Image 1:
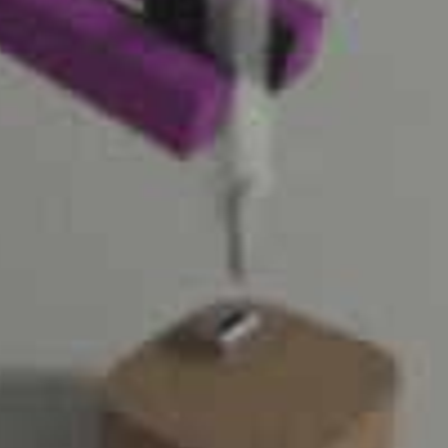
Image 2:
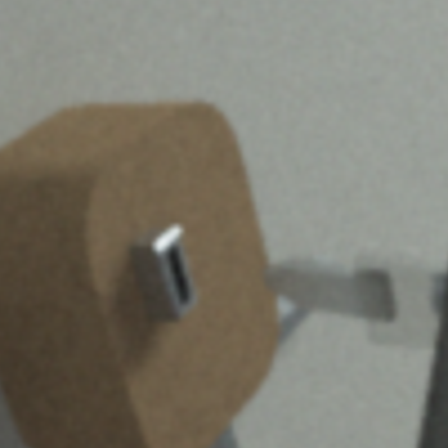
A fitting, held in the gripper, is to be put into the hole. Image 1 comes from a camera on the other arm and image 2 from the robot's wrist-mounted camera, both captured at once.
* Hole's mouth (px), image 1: (229, 322)
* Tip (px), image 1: (242, 277)
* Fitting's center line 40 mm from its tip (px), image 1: (240, 65)
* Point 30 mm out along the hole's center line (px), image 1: (241, 167)
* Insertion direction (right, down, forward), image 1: [0.00, 0.87, 0.50]
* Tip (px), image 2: (265, 278)
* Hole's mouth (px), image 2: (179, 275)
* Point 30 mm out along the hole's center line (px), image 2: (381, 278)
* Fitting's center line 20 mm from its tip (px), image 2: (403, 299)
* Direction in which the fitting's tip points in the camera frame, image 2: [-0.96, -0.14, 0.25]
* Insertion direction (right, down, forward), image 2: [-0.95, -0.02, 0.32]
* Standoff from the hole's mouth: 11 mm
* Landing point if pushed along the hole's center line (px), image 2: (193, 277)
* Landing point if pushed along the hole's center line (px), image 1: (238, 332)

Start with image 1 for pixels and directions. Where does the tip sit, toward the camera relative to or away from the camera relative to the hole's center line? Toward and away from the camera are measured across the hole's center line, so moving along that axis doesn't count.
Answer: Toward

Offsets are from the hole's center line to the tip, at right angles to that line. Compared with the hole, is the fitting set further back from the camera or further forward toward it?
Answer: Further forward

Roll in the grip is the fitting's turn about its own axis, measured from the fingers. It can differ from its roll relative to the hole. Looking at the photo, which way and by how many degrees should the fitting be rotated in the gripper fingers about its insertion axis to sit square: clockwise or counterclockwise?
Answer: clockwise, 15°

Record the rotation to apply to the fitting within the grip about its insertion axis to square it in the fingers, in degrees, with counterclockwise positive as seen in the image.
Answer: -15°

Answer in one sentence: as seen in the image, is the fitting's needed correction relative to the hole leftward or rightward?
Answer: Its needed correction is leftward.

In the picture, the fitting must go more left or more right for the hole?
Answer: More left

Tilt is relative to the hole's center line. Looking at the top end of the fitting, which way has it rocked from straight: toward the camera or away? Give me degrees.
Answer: Toward the camera, 7°

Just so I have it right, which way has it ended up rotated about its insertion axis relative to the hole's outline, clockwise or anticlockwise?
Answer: Anticlockwise

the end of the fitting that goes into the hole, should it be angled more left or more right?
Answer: left

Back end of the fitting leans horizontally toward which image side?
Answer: Left
